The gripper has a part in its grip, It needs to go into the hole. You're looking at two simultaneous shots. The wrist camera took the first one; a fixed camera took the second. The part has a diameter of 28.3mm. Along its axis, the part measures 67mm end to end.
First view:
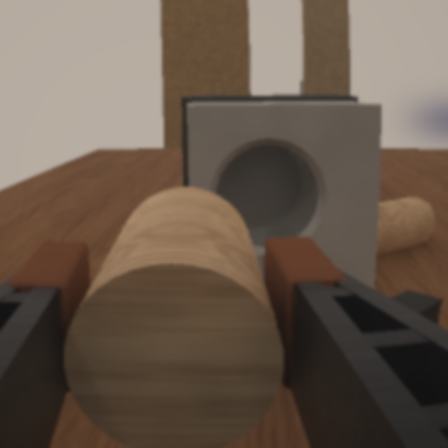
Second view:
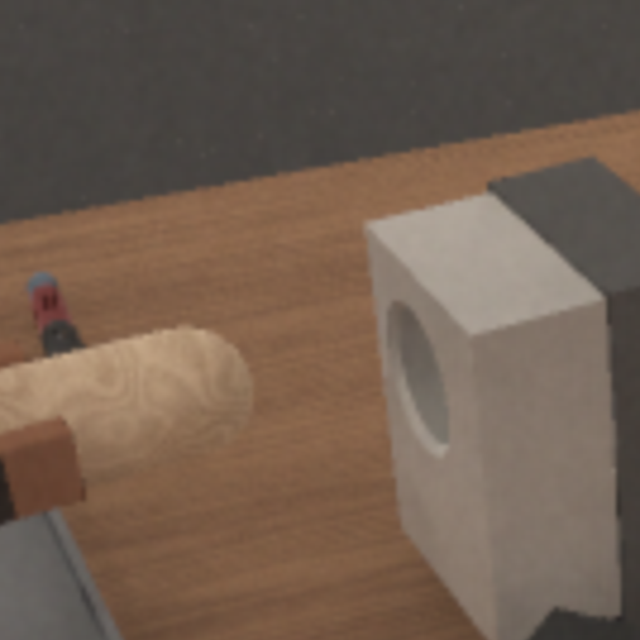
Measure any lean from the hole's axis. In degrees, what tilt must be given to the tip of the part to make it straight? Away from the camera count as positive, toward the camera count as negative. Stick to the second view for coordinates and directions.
+2°
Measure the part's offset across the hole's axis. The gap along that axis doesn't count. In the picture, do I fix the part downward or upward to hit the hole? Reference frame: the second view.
Fix it downward in the picture.
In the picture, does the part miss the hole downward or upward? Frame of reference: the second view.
It misses upward in the picture.
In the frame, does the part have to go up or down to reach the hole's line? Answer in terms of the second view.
It has to go down in the frame.
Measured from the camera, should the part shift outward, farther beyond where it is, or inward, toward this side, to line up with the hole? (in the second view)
Inward
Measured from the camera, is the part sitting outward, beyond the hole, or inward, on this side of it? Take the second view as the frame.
Outward
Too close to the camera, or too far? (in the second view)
Too far.
